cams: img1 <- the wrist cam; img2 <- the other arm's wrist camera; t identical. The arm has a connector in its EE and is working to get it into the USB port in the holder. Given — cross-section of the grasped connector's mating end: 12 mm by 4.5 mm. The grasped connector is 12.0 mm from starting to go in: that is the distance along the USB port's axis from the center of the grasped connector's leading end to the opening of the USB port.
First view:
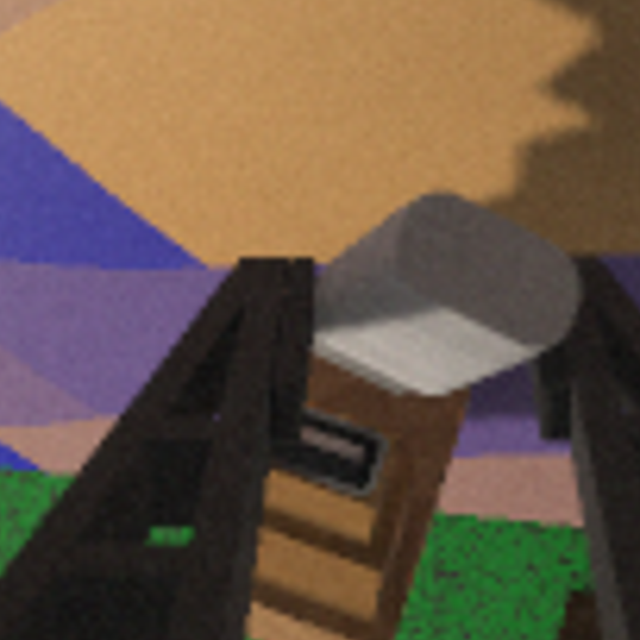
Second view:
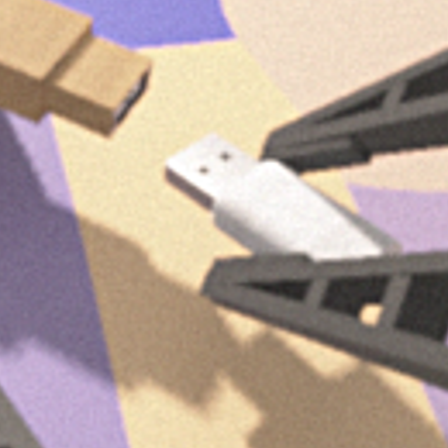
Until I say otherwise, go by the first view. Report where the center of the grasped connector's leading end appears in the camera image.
[352, 347]

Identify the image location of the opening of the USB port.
[314, 444]

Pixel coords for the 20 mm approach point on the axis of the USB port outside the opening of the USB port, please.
[315, 368]

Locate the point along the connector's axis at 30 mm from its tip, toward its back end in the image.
[461, 284]

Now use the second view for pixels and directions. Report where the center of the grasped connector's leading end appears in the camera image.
[187, 156]

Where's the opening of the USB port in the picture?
[132, 99]

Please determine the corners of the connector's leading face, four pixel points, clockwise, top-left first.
[163, 162], [212, 131], [210, 150], [162, 181]

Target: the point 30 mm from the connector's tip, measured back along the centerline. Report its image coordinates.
[335, 255]

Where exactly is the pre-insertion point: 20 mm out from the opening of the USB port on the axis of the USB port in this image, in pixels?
[241, 145]

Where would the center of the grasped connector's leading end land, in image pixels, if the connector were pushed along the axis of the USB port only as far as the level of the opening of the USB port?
[124, 128]

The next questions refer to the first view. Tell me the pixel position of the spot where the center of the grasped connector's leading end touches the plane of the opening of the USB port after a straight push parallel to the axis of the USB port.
[349, 392]

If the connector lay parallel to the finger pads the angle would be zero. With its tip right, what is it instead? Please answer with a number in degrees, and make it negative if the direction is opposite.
-19.1

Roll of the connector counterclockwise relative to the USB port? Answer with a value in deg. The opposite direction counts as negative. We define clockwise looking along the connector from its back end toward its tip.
-1.5

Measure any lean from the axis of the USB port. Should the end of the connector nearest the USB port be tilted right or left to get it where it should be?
right

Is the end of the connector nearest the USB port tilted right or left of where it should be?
left

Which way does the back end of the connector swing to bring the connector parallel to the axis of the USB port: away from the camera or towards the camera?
Away

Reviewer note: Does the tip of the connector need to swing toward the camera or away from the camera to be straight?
The tip needs to swing 11.6° toward the camera.

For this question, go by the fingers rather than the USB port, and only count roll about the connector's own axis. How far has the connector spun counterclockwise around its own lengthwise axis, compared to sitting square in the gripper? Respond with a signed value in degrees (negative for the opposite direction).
-23.1

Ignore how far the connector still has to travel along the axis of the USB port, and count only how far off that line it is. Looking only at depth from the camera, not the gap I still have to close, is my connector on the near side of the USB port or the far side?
It's on the far side.

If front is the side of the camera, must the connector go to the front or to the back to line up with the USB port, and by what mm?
To the front, 5 mm.

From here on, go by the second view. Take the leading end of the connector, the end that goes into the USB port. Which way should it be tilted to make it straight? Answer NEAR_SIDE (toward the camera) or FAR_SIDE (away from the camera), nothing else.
NEAR_SIDE

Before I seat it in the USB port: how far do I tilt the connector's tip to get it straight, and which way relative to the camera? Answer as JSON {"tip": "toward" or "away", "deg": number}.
{"tip": "toward", "deg": 17.2}
